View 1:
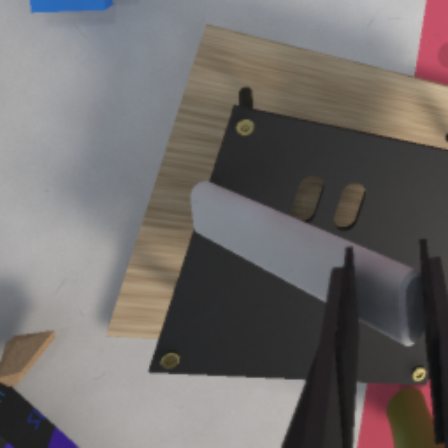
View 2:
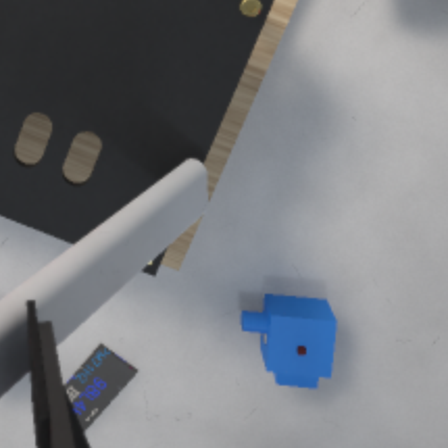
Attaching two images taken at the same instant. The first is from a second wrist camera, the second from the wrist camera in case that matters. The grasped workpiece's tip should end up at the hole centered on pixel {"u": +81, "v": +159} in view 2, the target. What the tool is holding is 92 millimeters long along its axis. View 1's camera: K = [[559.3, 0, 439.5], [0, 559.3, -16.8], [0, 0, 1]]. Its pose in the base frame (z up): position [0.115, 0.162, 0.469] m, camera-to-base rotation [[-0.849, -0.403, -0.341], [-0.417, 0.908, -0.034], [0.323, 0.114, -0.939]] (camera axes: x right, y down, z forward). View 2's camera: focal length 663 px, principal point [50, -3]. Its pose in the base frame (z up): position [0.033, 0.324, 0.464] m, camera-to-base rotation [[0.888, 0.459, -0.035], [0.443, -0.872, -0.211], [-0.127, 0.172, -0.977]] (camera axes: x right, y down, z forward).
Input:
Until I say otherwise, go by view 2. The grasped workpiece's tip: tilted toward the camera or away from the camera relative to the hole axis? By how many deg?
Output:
Toward, 3.3°
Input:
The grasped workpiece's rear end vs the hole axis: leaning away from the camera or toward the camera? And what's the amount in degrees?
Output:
Away, 3.3°
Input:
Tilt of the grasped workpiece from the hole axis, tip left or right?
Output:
Right
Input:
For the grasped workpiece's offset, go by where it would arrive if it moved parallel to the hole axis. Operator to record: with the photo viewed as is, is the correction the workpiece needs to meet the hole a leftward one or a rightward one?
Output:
Leftward
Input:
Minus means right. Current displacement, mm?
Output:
-33.7 mm
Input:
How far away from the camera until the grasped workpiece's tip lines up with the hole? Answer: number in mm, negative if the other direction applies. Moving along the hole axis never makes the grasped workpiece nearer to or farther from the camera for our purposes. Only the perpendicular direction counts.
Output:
-6.0
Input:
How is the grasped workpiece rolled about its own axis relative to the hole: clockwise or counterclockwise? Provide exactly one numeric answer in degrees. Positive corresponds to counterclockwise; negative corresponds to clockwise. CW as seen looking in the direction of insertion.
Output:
21.9
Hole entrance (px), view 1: [307, 200]
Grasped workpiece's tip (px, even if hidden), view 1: [201, 206]
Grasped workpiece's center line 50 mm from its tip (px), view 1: [298, 252]
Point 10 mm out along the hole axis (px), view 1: [310, 214]
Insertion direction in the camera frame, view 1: [-0.32, -0.11, 0.94]
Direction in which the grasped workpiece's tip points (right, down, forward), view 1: [-0.79, -0.01, 0.62]
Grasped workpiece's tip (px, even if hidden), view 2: [197, 185]
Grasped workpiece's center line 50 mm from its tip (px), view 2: [93, 270]
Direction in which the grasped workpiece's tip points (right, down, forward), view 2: [0.65, -0.19, 0.74]
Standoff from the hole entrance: 2.3 mm
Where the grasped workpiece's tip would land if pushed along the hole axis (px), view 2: [196, 181]
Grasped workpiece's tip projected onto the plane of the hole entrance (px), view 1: [202, 203]
